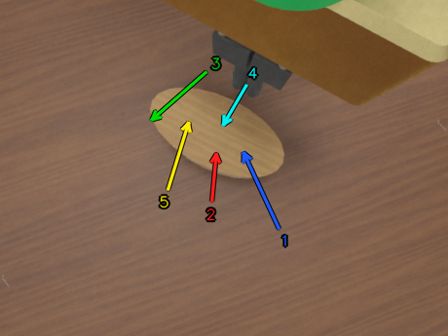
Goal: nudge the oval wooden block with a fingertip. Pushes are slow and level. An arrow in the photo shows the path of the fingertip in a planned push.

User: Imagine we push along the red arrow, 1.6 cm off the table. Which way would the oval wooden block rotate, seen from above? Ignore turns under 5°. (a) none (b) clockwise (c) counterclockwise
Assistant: a

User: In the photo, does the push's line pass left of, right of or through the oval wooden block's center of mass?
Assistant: Through it

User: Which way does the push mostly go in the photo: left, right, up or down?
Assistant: up

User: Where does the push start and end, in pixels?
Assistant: From (212, 200) to (216, 154)
